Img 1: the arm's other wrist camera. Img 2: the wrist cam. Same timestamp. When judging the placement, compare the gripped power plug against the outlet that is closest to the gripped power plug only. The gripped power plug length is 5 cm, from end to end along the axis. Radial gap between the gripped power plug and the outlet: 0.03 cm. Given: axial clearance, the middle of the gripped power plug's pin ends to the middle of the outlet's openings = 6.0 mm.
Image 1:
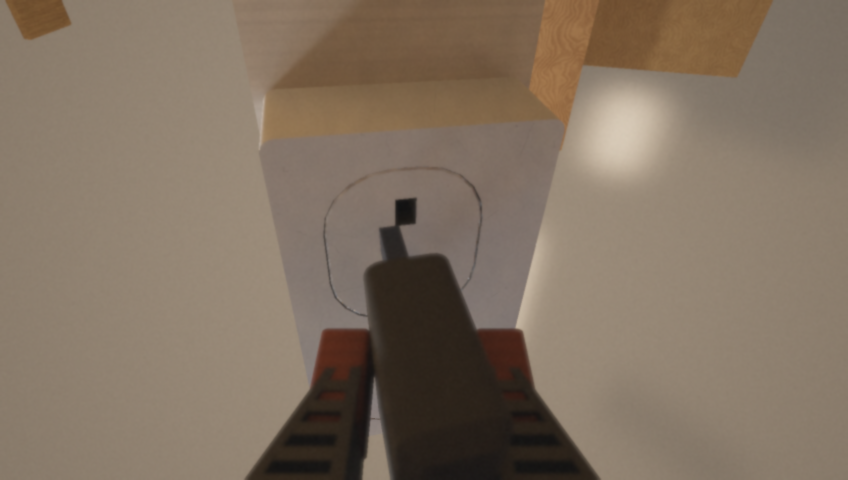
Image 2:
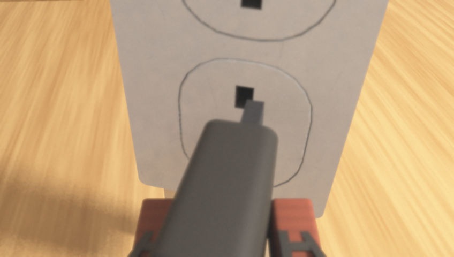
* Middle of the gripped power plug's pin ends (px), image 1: [391, 276]
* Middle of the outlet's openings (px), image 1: [405, 251]
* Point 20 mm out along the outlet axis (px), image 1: [425, 318]
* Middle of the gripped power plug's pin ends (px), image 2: [253, 145]
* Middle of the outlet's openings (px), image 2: [241, 131]
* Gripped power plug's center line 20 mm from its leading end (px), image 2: [237, 206]
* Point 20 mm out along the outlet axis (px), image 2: [224, 186]
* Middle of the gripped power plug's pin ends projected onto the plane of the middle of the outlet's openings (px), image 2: [257, 130]
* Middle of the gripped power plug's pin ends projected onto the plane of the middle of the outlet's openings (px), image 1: [387, 258]

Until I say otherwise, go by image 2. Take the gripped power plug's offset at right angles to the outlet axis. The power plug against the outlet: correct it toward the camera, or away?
away

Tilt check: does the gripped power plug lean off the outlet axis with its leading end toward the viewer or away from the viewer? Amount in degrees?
0°

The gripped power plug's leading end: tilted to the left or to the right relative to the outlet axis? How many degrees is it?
0°

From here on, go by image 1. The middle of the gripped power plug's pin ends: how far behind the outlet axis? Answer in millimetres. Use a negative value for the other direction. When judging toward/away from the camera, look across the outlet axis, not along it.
0.5
